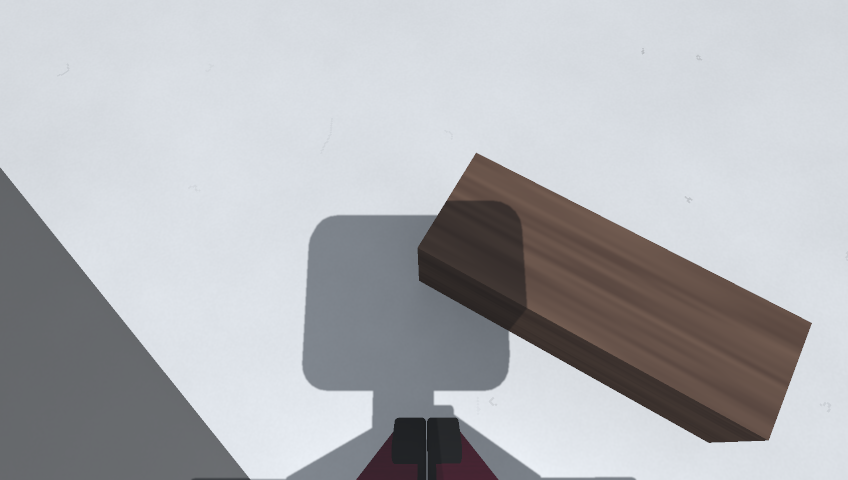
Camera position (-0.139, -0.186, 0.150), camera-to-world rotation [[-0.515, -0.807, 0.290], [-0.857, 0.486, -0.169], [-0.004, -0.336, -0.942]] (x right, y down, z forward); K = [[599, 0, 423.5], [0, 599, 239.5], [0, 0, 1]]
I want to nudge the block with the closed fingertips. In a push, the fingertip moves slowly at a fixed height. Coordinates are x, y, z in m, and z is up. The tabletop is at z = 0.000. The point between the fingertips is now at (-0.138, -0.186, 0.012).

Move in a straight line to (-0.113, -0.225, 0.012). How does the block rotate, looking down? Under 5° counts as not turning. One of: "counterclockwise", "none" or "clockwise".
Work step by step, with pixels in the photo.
The push goes from (426, 449) to (512, 266).
In the photo, it goes mostly up.
The center of mass is at (593, 299).
The push's line passes left of the center of mass.
Pushing up, left of the center of mass, turns it clockwise.
Answer: clockwise
